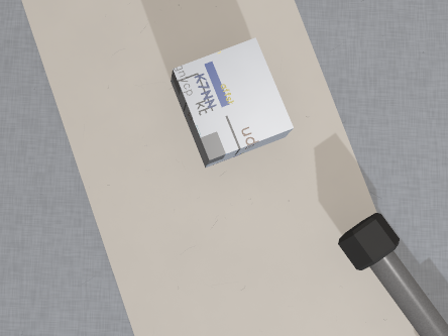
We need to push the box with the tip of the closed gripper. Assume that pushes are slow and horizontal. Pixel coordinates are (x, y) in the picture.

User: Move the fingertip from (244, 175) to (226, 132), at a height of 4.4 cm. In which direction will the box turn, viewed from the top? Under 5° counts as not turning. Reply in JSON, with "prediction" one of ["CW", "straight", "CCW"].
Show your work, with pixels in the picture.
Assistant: In the picture, it goes mostly up.
The center of mass is at (230, 103). Projected to the push's height, it's at (232, 99).
The push's line passes left of the center of mass.
Pushing up, left of the center of mass, turns it clockwise.
Answer: {"prediction": "CW"}
